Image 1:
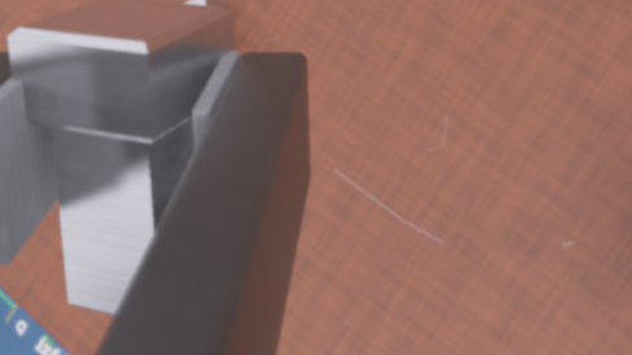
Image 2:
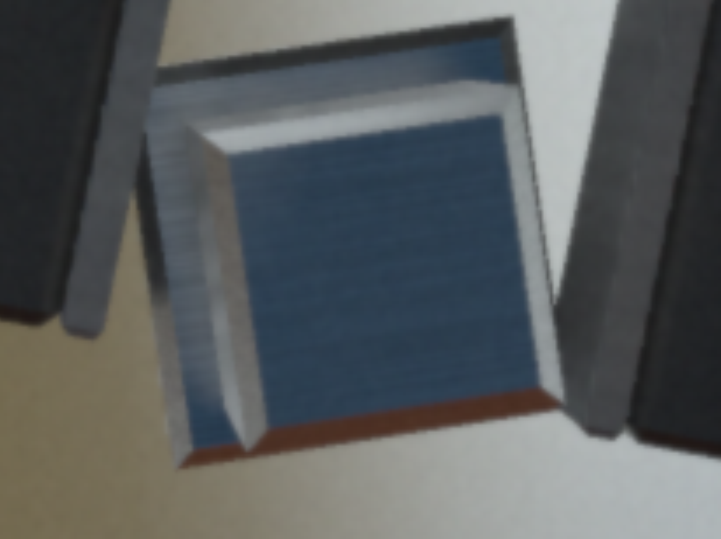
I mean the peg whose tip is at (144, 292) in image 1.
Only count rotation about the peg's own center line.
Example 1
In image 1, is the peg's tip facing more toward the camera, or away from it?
away

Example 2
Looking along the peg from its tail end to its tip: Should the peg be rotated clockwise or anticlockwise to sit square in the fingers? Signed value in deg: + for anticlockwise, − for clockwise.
20

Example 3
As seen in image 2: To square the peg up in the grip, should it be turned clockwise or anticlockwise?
clockwise

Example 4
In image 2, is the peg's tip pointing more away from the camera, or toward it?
toward
